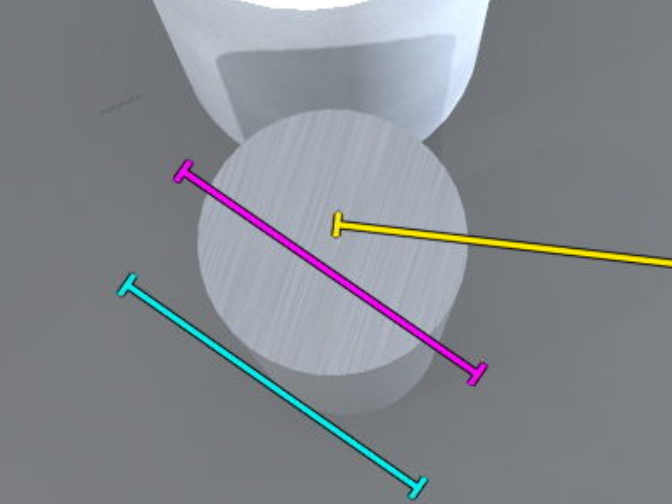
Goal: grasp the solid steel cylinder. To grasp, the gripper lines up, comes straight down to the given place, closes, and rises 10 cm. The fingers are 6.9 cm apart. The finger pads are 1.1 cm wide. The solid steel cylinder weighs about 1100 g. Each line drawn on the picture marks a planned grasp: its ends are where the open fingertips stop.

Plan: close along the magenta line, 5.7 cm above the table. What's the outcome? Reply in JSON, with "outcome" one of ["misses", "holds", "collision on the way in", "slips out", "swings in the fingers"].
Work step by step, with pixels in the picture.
Open fingertips: (183, 171) and (477, 374)
Way in: clear.
The fingers overlap it by 3.5 cm from their tips.
Width at the pads: 4.3 cm
Once gripped, the pads press on it head-on.
Weight: about 1100 g
Center of mass: (341, 290), 0.0 cm horizontally from the middle of where it's gripped
The pads can hold that.
Answer: {"outcome": "holds"}
